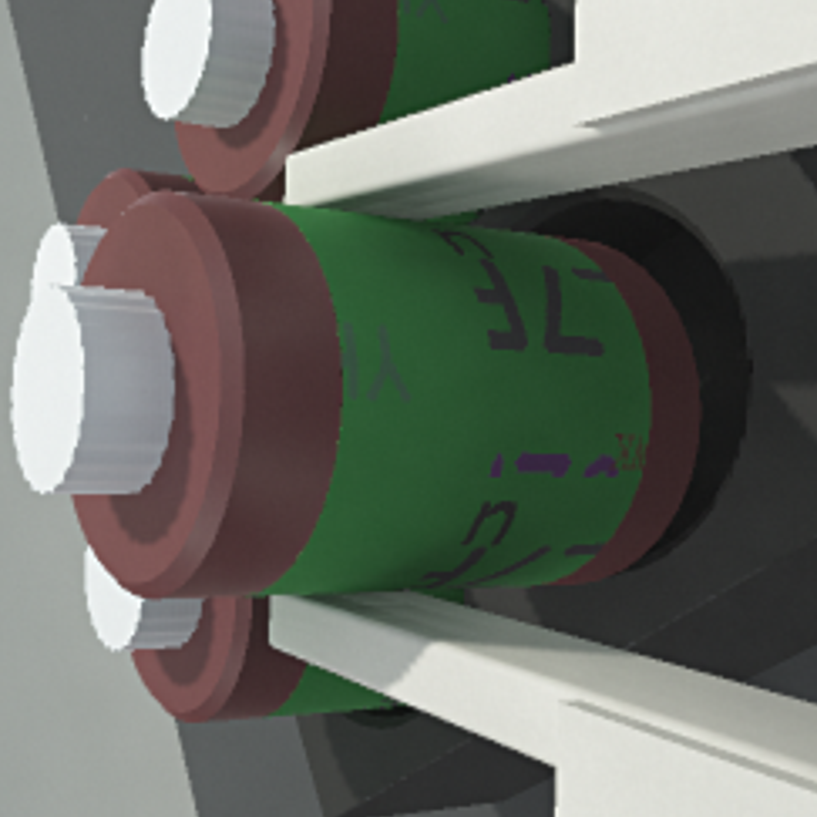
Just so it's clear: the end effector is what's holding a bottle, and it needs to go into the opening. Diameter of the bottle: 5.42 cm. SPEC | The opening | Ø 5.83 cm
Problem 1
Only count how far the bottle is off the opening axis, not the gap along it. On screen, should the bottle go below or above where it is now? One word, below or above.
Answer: above

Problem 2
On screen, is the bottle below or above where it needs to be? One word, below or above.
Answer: below
